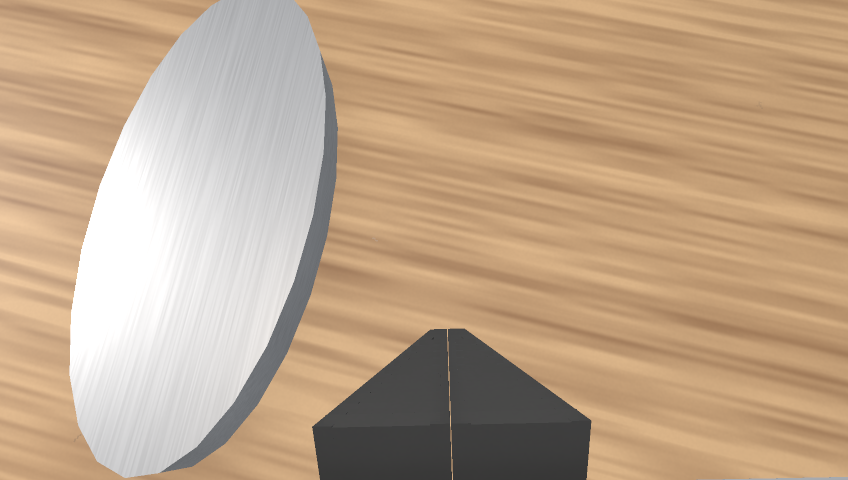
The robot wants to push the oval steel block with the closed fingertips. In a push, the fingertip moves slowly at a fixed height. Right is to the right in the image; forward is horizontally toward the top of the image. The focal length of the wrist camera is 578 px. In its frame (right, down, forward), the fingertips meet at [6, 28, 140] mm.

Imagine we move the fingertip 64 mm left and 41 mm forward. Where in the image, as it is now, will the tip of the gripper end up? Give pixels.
[206, 200]

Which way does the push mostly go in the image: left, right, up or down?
left

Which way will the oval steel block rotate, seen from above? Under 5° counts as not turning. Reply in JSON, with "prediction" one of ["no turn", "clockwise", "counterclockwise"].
{"prediction": "no turn"}
